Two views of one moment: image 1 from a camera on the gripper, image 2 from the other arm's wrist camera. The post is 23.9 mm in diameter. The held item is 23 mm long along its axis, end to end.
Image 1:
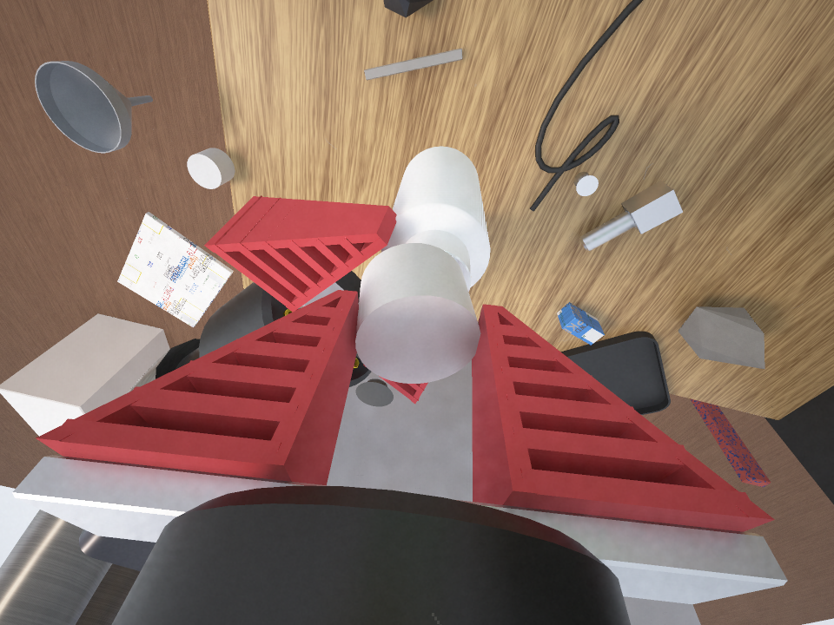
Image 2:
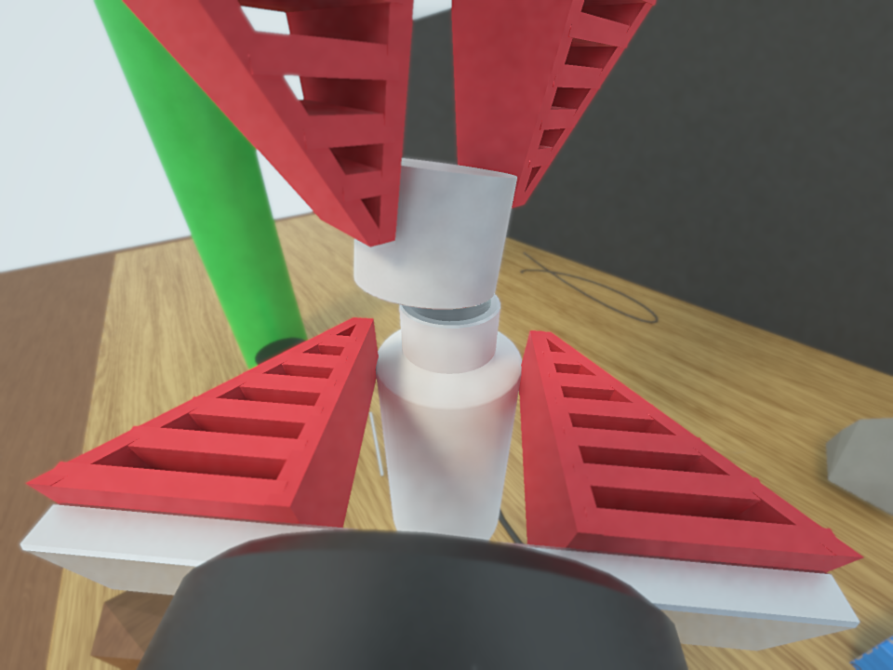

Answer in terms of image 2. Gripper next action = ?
Tilt the held item's rear end 6° left and 6° to the near side, pivoting on its leading end. Shift the held item 5.5 mm right and 2.8 mm to the far side. Then guide it straight on.
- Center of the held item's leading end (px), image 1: (412, 288)
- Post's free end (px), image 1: (433, 283)
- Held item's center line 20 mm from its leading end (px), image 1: (417, 335)
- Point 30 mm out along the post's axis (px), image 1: (427, 352)
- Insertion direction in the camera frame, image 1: [0.08, -0.64, 0.76]
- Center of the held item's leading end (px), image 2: (425, 281)
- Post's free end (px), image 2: (449, 299)
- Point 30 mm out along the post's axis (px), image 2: (452, 160)
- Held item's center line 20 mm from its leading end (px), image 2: (435, 184)
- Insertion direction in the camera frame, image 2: [-0.01, 0.84, 0.55]
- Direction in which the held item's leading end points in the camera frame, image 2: [-0.12, 0.88, 0.45]
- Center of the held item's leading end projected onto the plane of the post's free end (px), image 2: (426, 305)
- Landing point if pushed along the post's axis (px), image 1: (414, 276)
